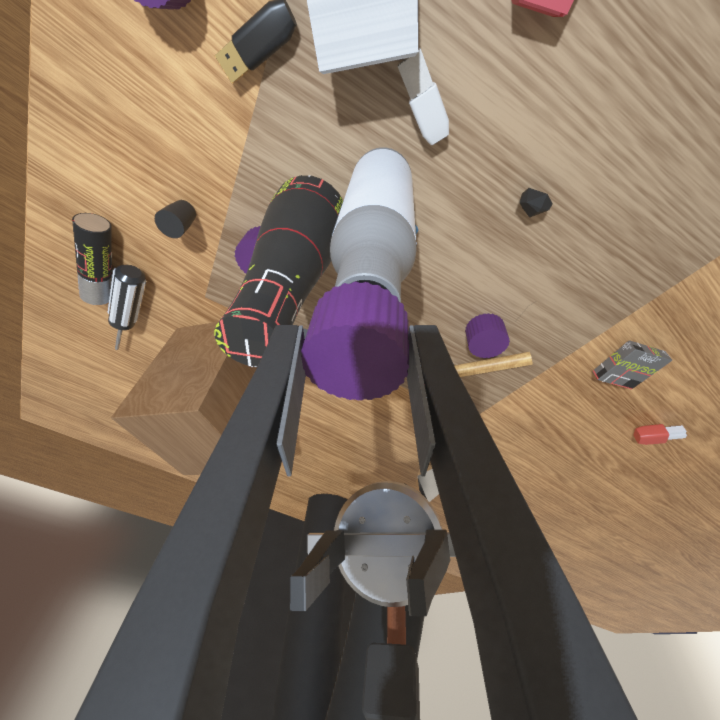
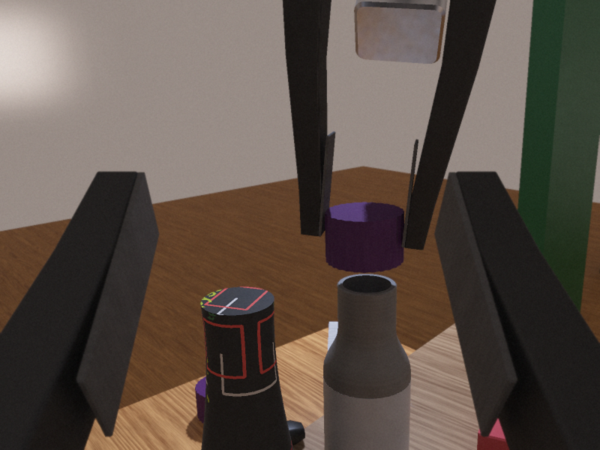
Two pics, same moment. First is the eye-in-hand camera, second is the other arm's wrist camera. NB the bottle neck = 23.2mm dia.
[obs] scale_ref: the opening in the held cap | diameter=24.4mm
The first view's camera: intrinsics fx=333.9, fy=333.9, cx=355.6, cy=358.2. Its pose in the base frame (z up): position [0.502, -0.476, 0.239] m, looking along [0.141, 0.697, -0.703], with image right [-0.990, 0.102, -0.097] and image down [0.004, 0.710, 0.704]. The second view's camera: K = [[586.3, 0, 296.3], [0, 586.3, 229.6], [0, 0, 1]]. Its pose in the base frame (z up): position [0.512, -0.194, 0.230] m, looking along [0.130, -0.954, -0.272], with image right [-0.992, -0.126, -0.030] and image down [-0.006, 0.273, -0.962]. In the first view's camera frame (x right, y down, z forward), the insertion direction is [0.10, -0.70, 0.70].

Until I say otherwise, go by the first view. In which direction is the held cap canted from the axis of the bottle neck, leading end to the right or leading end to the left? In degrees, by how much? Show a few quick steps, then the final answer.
Leading end at (360, 322)
10 mm back along its center line: (357, 344)
If it were straight, that would be at (357, 344)
The difference has a component of 0.2 px to the left
At about 3.4 px/mm, that's 0.2 / 3.4 = 0.1 mm
Its tail end leans asin(0.1 / 10) = 1° that way, so its leading end points to the right
Answer: 1° right

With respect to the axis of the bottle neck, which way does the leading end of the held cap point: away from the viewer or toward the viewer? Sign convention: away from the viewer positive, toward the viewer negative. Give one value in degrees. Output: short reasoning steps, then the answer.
Leading end at (360, 322)
10 mm back along its center line: (357, 344)
If it were straight, that would be at (357, 344)
The difference has a component of 0.2 px away from the viewer
At about 2.49 px/mm, that's 0.2 / 2.49 = 0.1 mm
Its tail end leans asin(0.1 / 10) = 1° that way, so its leading end points toward the viewer
Answer: -1

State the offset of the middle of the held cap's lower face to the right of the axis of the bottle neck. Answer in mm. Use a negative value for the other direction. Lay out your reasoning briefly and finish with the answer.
Leading end at (360, 322), bottle neck at (366, 304)
Gap along the axis ≈ 10.0 mm
Pushed straight on, it lands at (363, 304)
Its miss has a component of 2.8 px to the left
Scale that way ≈ 2.97 px/mm
Offset = 2.8 / 2.97 = 0.9 mm
Answer: -0.9
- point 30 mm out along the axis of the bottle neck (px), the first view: (357, 369)
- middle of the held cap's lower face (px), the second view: (364, 259)
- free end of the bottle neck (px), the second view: (366, 283)
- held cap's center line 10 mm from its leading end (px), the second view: (364, 234)
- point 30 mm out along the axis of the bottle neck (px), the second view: (367, 209)
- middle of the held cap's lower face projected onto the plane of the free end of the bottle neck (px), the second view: (364, 283)

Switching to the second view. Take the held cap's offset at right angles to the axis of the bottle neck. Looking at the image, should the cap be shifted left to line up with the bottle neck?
No

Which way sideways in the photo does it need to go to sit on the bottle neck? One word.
right
